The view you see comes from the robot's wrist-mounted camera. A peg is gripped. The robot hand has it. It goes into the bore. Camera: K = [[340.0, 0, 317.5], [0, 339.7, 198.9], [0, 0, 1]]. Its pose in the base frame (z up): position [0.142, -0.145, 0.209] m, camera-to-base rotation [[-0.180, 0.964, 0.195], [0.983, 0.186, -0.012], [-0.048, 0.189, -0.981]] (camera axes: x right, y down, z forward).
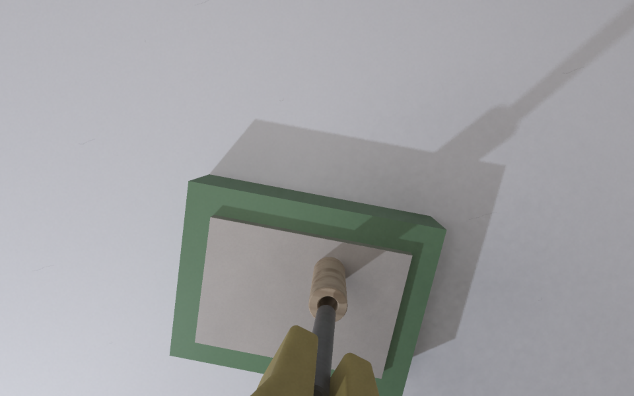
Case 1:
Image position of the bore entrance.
(327, 305)
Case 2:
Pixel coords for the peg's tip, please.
(326, 313)
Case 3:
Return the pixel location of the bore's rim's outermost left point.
(318, 305)
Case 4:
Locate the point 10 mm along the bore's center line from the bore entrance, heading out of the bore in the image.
(327, 318)
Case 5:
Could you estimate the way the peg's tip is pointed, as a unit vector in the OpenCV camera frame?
[0.09, -0.06, 0.99]
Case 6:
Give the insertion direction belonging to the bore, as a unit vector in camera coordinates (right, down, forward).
[0.05, -0.19, 0.98]
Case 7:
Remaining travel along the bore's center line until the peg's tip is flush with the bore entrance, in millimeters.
4.5 mm
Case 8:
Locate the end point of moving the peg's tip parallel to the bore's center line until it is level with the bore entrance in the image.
(326, 308)
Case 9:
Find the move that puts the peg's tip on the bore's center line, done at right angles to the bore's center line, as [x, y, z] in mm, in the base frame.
[-1.2, 0.4, 0.0]
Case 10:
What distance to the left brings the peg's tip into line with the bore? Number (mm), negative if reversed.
-0.6
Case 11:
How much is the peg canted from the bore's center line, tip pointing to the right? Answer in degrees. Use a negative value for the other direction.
2.5
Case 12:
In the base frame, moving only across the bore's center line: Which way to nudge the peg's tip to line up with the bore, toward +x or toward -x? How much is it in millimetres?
1.2 mm -x
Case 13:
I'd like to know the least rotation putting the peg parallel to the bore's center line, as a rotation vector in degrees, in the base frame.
[-3, 7, 0]
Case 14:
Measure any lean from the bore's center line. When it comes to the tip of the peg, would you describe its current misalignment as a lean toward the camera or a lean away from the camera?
Away
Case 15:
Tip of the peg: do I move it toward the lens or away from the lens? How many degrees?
Toward the lens, 7.1°
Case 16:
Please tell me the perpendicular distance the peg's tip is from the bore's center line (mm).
1.2
